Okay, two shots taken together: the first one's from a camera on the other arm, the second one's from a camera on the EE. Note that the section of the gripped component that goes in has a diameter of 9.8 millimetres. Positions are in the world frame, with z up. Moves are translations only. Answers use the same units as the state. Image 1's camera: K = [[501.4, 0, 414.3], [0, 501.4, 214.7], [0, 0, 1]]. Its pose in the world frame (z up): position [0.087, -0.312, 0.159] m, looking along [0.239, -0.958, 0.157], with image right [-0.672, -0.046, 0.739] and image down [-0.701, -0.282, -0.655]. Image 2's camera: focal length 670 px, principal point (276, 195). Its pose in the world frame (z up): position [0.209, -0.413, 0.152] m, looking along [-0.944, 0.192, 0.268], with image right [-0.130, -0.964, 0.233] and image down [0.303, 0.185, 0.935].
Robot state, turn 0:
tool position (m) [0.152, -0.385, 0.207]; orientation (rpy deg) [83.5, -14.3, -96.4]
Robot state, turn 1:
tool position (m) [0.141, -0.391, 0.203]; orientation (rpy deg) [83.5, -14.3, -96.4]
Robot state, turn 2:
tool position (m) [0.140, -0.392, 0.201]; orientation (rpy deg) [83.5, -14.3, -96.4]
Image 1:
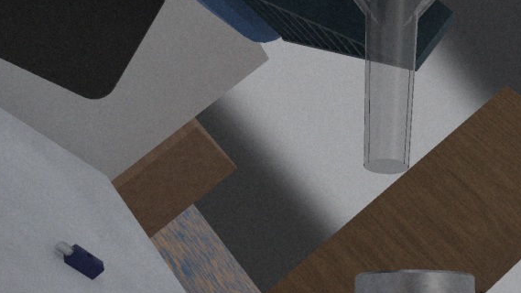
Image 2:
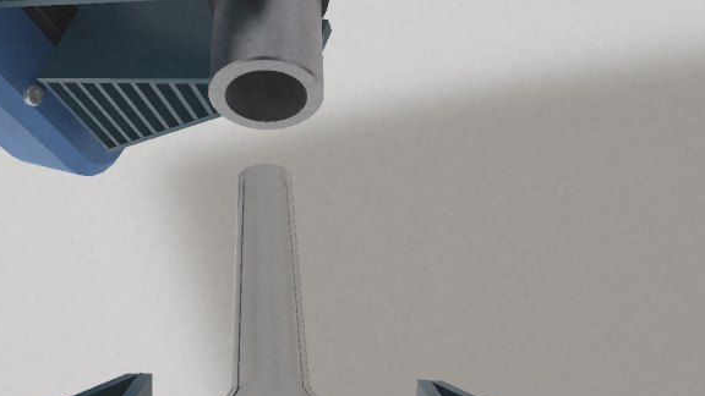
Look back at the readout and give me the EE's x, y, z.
[0.140, -0.392, 0.201]

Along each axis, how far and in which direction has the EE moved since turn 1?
[-0.001, -0.001, -0.002]

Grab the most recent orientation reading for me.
[83.5, -14.3, -96.4]

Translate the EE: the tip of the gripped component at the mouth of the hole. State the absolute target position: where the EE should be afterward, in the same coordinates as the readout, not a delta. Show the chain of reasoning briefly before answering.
Now at [0.140, -0.392, 0.201]
Move by [-0.017, 0.000, -0.009]
x: 0.140 - 0.017 = 0.123
y: -0.392 + 0.000 = -0.392
z: 0.201 - 0.009 = 0.192
Final answer: [0.123, -0.392, 0.192]

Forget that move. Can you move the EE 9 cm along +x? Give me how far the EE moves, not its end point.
[0.090, 0.000, 0.000]
